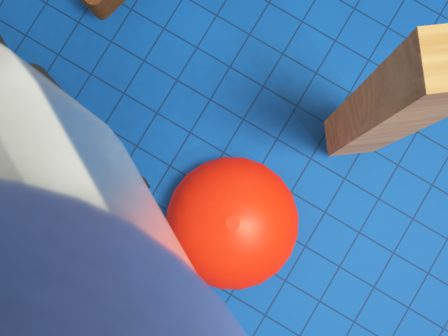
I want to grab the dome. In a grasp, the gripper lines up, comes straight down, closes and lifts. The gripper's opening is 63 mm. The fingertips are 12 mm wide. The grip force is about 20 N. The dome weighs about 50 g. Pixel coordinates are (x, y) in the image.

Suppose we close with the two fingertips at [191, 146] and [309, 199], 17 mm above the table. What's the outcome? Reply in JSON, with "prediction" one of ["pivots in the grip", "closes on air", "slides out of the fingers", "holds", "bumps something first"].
{"prediction": "slides out of the fingers"}
